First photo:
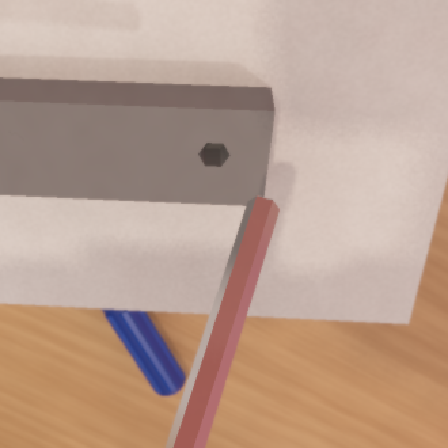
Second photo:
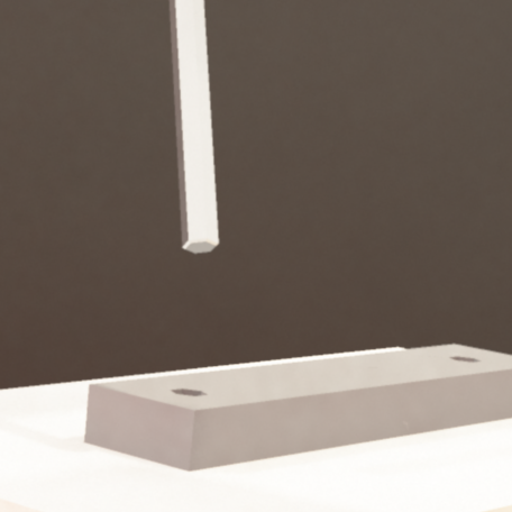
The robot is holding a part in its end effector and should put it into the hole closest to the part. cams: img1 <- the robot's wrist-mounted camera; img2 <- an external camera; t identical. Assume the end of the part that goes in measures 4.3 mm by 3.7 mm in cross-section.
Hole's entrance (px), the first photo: [214, 154]
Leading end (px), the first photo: [264, 203]
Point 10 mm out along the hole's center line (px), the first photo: [216, 192]
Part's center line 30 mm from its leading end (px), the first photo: [195, 415]
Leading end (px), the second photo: [200, 247]
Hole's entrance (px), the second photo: [188, 392]
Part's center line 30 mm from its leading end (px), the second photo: [187, 24]
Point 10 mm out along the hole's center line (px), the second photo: [196, 312]
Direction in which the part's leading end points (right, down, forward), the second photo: [0.03, 0.93, -0.37]
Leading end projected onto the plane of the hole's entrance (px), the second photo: [186, 403]
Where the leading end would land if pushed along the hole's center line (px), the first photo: [255, 130]
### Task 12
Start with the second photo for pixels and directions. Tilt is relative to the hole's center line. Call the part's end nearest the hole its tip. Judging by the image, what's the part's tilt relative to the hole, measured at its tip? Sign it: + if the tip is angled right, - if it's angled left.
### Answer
7.8°
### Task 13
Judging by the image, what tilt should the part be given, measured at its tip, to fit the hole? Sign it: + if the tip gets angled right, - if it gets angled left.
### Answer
-7.8°
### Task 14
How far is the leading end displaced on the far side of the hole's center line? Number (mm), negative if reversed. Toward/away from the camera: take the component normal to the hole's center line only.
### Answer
-7.3
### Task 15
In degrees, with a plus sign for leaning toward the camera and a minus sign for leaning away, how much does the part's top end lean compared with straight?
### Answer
-28.8°
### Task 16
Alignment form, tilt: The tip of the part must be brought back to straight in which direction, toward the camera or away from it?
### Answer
The tip must be brought back 28.8° away from the camera.
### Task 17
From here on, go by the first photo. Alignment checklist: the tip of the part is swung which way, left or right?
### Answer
right
